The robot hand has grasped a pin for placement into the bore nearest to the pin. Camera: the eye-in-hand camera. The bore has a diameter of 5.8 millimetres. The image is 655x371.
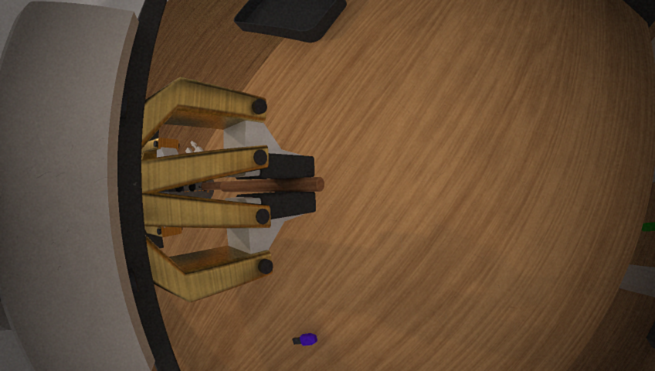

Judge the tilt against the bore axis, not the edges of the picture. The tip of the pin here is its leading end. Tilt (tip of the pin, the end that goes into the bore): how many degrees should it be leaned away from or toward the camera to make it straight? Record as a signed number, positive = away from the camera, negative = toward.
-8°
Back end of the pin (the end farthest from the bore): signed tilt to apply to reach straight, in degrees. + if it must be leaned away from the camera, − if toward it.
8°
